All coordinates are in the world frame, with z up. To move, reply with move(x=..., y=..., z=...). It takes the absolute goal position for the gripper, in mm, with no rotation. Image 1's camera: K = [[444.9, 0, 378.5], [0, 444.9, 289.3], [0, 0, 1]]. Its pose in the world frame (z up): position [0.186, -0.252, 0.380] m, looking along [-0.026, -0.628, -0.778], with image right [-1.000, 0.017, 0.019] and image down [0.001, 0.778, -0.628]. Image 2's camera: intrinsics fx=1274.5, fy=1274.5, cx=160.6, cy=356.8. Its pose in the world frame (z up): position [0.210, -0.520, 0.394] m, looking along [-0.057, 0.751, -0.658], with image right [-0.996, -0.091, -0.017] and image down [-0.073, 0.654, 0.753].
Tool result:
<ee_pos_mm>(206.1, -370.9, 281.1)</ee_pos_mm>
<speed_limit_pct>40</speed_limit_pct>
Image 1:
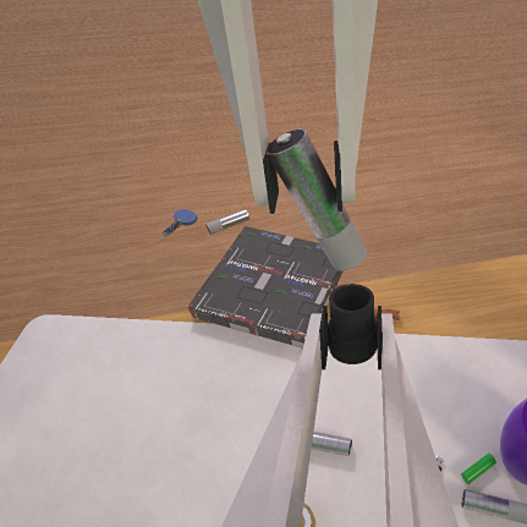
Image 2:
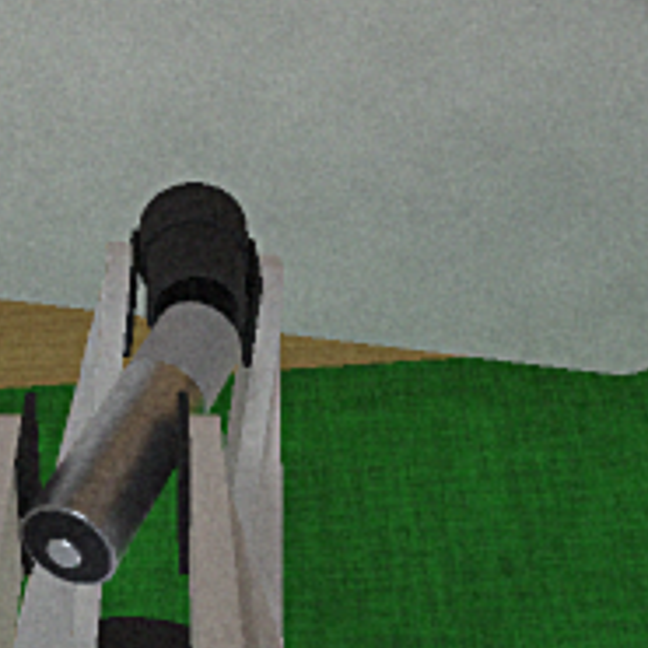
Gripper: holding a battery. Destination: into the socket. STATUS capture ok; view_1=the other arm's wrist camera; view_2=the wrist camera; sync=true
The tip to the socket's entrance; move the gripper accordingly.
move(x=205.7, y=-362.4, z=267.5)
